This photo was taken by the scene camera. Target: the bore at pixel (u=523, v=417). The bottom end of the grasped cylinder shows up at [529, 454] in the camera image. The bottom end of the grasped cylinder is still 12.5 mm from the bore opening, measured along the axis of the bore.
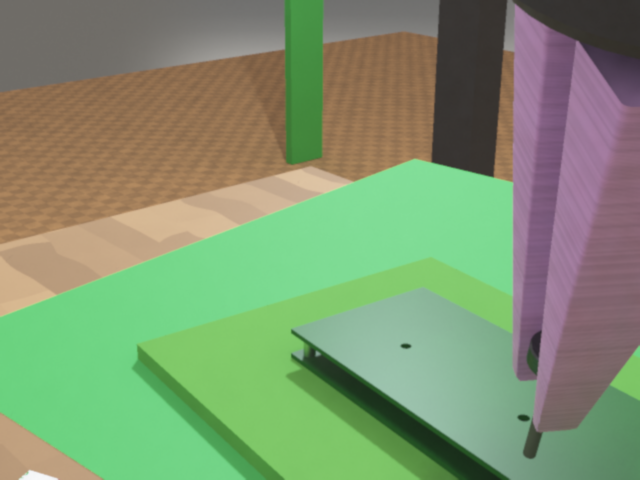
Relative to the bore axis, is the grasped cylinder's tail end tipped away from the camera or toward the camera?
toward
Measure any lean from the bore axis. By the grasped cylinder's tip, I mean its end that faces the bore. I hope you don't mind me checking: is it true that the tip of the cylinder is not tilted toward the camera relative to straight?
Yes
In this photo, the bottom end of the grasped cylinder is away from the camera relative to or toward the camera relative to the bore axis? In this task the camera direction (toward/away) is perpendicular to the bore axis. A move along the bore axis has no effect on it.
toward
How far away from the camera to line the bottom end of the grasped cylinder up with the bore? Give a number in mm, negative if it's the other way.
40.0
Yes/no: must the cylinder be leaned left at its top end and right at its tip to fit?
yes
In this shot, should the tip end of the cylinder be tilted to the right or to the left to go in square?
It should be tilted to the right.
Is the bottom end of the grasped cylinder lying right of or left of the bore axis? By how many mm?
right, 2.9 mm
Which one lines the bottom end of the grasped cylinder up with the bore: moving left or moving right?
left
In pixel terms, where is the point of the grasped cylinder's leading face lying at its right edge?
[535, 455]
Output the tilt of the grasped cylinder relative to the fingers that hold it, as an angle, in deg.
0°
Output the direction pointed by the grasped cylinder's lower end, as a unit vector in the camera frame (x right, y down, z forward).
[-0.03, 0.76, 0.64]
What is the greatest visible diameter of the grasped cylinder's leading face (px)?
14 px
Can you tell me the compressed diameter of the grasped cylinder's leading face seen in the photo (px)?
10 px
